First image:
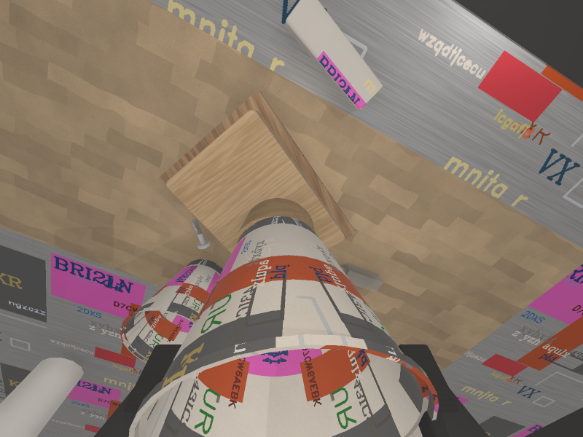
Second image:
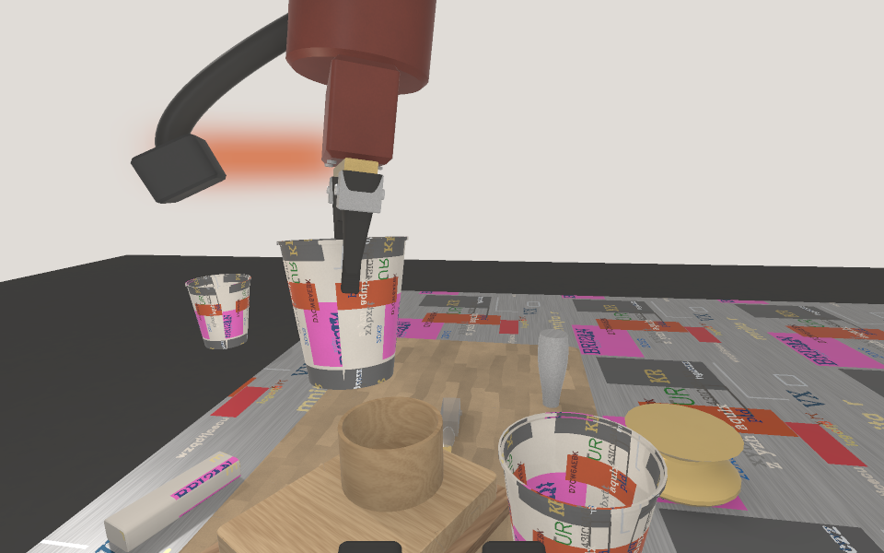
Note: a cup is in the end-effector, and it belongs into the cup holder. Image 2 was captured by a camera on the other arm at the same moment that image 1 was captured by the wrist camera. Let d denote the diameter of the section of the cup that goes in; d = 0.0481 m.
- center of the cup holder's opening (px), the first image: (274, 255)
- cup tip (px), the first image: (279, 254)
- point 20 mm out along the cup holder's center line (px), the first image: (271, 272)
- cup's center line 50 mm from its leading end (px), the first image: (284, 333)
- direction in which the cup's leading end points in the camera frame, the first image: [-0.09, -0.43, 0.90]
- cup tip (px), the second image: (351, 375)
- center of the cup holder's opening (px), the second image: (390, 421)
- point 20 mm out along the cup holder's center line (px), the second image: (389, 390)
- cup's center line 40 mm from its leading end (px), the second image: (348, 307)
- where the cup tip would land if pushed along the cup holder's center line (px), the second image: (354, 421)
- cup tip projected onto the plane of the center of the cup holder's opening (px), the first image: (283, 230)
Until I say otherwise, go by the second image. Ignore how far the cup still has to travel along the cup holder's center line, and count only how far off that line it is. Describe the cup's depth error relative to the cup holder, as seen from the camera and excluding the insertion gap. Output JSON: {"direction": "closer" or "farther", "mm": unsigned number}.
{"direction": "farther", "mm": 4.2}
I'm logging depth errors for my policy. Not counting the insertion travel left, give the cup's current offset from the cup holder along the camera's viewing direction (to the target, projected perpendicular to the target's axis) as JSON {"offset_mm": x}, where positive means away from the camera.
{"offset_mm": 4.2}
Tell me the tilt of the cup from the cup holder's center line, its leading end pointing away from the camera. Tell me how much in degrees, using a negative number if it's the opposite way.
-7.1
